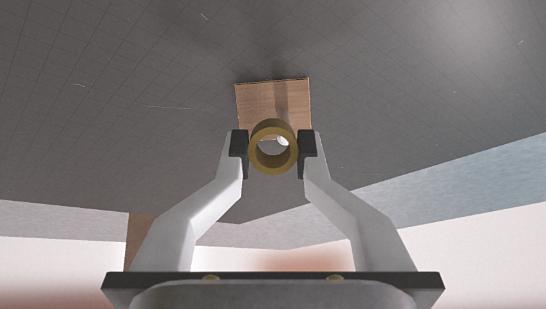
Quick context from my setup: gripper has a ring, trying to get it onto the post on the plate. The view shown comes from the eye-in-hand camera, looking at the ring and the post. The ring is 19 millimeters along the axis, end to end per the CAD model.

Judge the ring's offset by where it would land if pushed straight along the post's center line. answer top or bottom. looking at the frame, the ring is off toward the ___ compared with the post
top
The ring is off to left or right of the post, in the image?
Left
